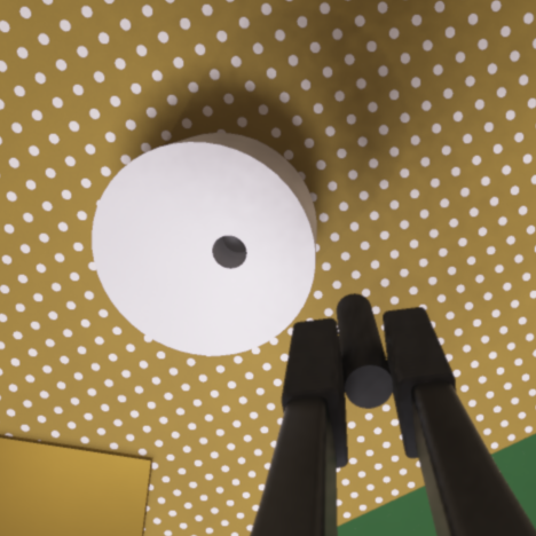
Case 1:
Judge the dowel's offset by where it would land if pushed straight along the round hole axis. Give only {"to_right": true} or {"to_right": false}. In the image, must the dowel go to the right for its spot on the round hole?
{"to_right": false}

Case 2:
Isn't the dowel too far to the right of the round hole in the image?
Yes

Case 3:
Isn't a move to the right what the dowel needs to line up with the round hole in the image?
No
